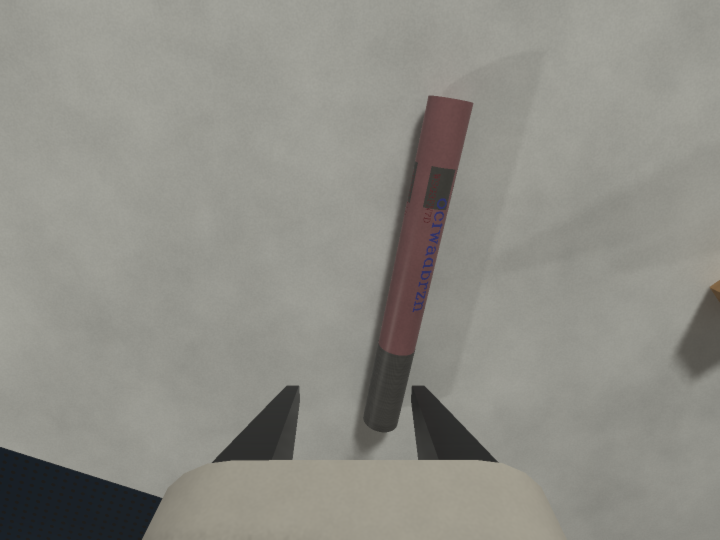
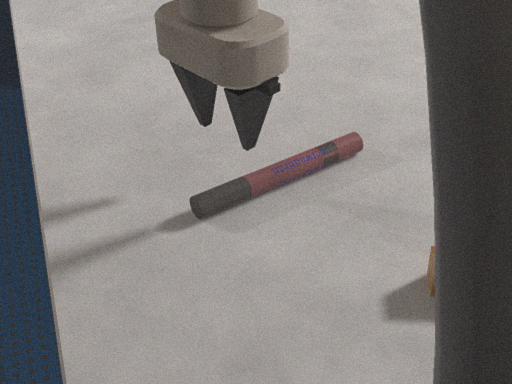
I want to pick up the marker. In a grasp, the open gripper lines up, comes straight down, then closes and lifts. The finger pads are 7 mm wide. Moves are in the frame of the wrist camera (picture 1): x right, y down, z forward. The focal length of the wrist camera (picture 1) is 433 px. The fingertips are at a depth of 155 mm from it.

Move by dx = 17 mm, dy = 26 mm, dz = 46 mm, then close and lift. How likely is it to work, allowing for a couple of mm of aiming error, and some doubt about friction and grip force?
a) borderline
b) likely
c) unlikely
b
